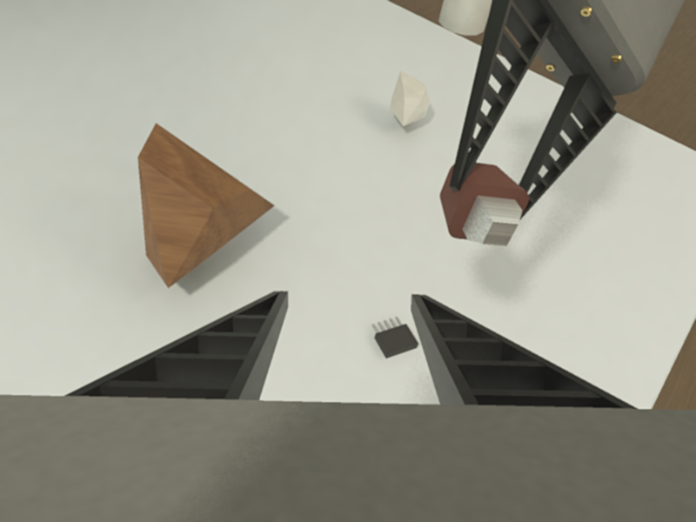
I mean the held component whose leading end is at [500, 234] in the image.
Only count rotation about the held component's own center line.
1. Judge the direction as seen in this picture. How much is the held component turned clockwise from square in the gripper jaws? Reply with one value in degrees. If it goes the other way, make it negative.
-31.9

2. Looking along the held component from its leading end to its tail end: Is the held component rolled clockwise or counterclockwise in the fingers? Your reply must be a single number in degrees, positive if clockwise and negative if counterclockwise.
-31.9

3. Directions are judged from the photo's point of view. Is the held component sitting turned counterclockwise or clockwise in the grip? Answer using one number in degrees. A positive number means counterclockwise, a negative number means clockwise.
31.9

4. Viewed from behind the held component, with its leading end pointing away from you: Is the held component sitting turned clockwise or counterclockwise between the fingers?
clockwise
